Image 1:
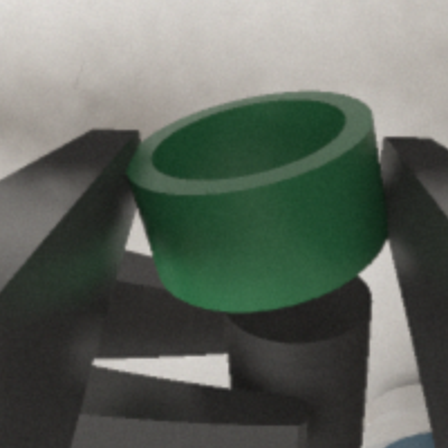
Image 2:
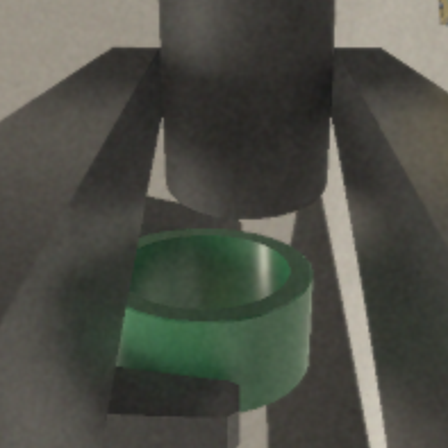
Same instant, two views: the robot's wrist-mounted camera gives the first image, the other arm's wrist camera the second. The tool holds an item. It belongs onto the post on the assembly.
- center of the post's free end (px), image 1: (297, 297)
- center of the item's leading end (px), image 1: (272, 241)
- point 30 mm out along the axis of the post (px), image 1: (294, 134)
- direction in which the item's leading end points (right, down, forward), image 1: [0.20, 0.93, 0.32]
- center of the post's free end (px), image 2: (246, 177)
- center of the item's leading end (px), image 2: (204, 268)
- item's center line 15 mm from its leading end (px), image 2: (205, 342)
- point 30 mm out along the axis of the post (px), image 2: (245, 319)
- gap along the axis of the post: 0.0153 m
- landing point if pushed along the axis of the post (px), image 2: (201, 189)
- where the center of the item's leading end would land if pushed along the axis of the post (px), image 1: (275, 321)
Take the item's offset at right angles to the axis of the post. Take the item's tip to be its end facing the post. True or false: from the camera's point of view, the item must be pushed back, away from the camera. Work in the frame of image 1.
True
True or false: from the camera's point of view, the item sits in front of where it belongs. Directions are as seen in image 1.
True
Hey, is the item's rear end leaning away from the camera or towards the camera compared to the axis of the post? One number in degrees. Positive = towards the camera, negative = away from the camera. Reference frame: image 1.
0
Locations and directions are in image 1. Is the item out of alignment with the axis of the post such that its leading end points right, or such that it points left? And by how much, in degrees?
right, 10°
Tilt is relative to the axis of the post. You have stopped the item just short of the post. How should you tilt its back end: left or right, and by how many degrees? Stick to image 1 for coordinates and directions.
Right, 10°
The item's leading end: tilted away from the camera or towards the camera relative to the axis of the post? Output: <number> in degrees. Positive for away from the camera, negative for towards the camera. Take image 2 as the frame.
10
